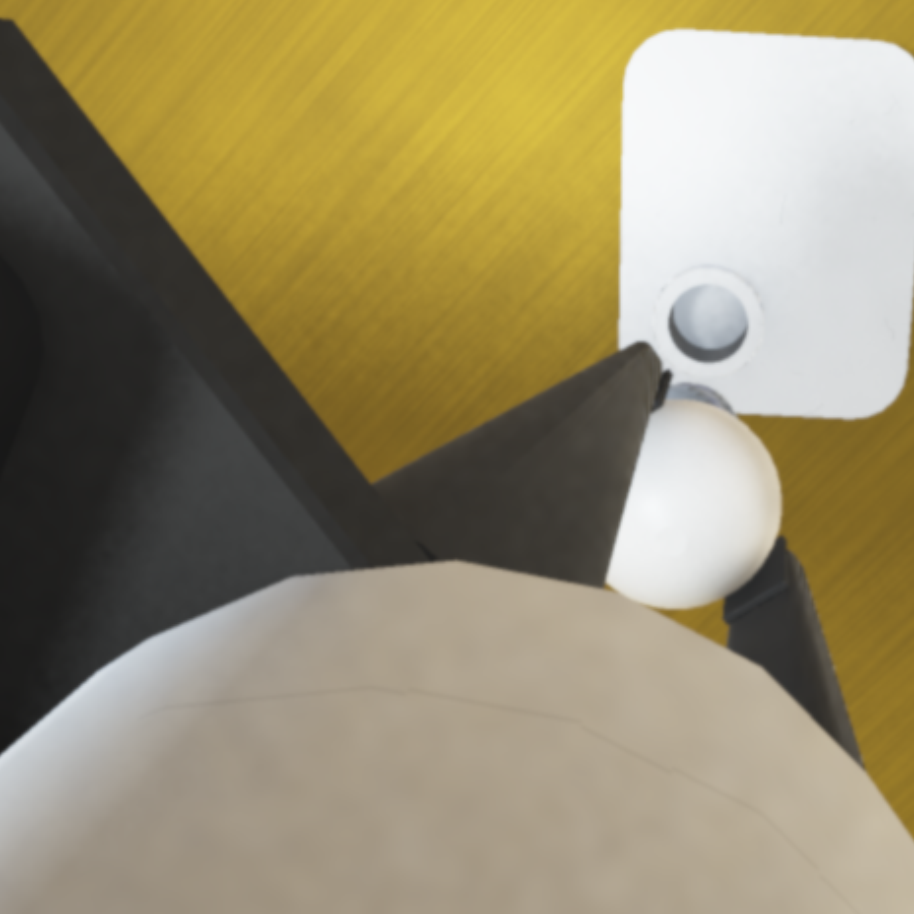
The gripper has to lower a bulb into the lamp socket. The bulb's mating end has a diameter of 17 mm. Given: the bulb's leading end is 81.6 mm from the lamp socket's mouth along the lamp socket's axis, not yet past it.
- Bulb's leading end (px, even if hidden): (689, 430)
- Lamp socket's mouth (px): (708, 324)
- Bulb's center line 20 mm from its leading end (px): (682, 468)
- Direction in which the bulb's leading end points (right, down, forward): [-0.03, -0.29, 0.96]
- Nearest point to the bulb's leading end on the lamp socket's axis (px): (685, 413)
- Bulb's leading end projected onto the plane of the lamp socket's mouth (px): (710, 336)
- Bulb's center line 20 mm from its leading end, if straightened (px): (681, 465)

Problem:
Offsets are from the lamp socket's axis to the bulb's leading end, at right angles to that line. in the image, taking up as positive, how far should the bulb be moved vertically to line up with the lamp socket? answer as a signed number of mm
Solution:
+2.9 mm

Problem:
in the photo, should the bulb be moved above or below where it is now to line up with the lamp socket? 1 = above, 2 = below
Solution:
1
